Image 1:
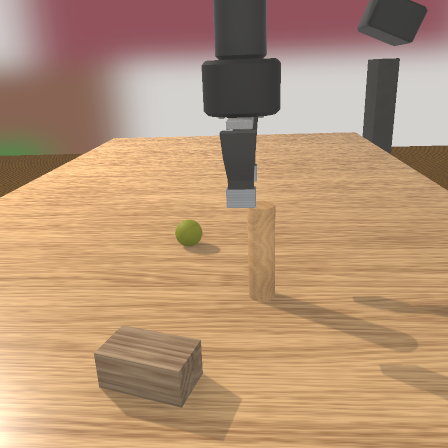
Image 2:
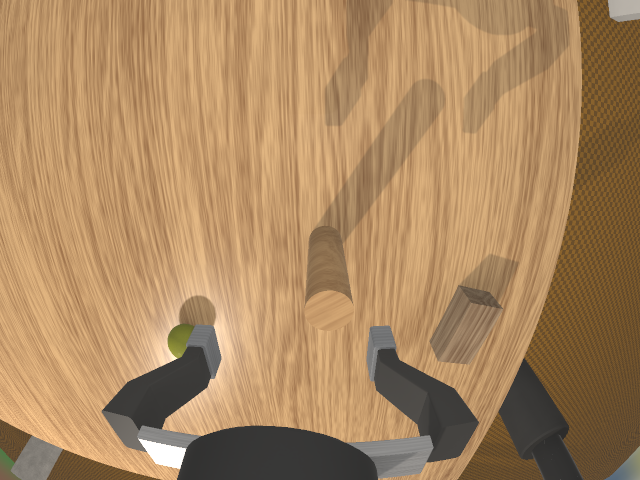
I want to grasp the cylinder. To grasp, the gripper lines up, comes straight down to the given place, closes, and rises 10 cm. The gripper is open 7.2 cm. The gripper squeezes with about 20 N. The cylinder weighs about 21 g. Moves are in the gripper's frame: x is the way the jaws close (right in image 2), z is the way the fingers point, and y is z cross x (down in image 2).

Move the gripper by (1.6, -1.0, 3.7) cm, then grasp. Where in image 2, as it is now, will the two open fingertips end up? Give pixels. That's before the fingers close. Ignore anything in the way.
(258, 287) and (387, 285)

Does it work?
Yes.

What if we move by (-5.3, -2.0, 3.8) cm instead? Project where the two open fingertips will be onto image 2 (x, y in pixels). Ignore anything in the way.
(147, 269) and (263, 270)

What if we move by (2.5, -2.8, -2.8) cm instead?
(251, 338) and (449, 332)

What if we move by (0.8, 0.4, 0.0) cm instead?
(234, 349) and (382, 348)

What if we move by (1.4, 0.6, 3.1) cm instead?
(256, 317) and (383, 315)
